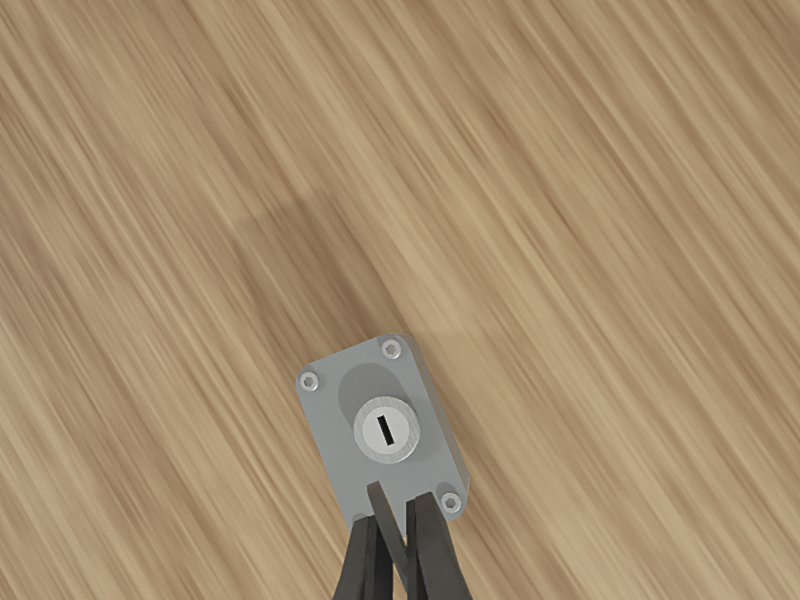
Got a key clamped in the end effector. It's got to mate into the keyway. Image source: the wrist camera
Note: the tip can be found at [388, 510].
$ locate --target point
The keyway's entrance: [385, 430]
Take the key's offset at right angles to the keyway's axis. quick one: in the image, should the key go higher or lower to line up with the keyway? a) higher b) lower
a
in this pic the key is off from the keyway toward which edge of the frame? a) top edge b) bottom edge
b
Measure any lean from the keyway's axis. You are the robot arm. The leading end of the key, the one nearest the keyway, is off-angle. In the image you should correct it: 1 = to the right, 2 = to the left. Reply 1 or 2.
1
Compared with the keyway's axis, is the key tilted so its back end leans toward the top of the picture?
yes
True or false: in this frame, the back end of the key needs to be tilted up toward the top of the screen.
False
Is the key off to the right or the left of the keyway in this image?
The right
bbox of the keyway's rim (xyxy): [376, 414, 394, 445]
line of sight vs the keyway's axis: 13°
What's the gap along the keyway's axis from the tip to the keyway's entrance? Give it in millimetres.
Hard to tell from nearly end-on: roughly 12 to 35 mm. A look from the side would settle it.
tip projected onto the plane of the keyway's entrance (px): [399, 491]
